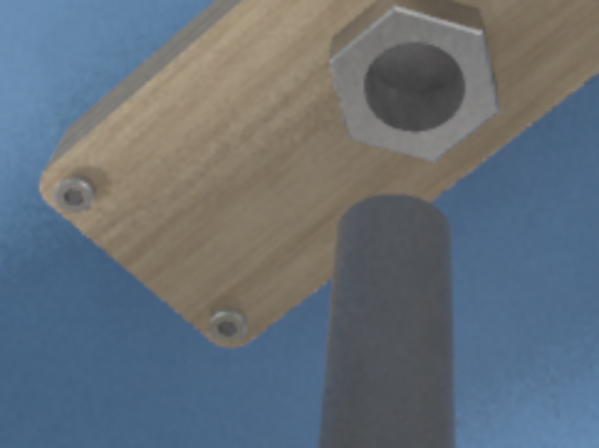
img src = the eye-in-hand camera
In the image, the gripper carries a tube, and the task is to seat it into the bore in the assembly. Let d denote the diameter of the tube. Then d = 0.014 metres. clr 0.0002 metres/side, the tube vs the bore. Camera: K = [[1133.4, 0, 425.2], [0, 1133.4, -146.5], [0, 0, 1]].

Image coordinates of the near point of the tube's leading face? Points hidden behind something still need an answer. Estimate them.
(395, 193)

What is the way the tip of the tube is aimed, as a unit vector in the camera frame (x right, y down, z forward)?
[0.00, -0.50, 0.86]

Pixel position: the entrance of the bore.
(414, 87)

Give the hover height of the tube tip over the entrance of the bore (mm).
24.9

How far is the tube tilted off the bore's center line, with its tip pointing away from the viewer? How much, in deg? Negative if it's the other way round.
-12

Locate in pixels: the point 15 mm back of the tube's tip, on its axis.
(390, 343)

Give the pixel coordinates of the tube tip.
(394, 234)

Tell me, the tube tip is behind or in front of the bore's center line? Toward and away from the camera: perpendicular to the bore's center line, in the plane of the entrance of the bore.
behind

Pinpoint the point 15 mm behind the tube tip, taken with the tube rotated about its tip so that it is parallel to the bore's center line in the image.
(390, 322)

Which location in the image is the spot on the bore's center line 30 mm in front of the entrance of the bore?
(412, 220)

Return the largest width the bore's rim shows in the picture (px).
101

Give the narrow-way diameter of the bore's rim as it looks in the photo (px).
89

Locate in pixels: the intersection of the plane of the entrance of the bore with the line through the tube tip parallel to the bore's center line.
(398, 124)
